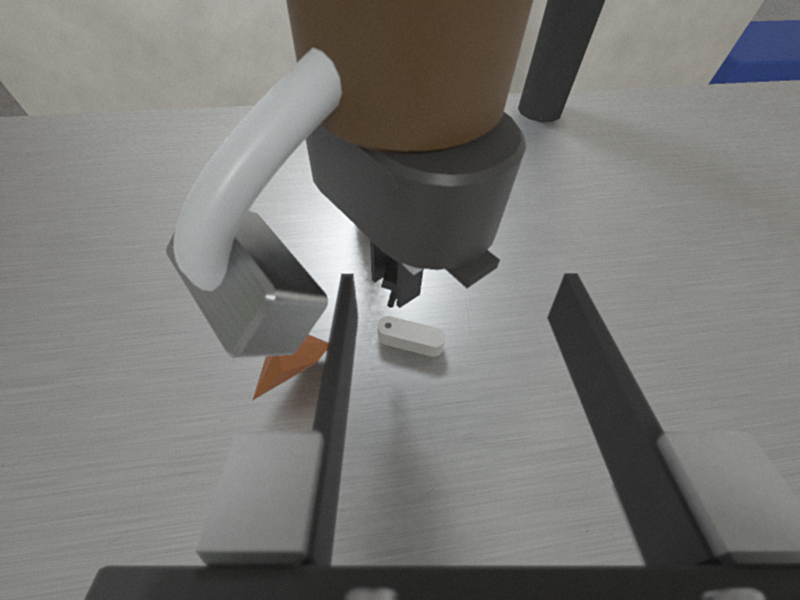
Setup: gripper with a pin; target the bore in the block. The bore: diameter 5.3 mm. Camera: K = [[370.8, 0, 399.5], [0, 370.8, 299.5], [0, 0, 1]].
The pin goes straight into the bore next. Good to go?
No. Swing the pin's upper end 7.1 deg left and 8.1 deg away from the camera, pivoting on its tip. Move the pin 1.6 mm left. Then slide it straight in.
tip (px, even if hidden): (390, 305)
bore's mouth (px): (388, 325)
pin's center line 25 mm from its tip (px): (395, 286)
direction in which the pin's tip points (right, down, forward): [-0.15, 0.45, 0.88]
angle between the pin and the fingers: 10.7 deg
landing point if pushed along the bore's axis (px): (390, 325)
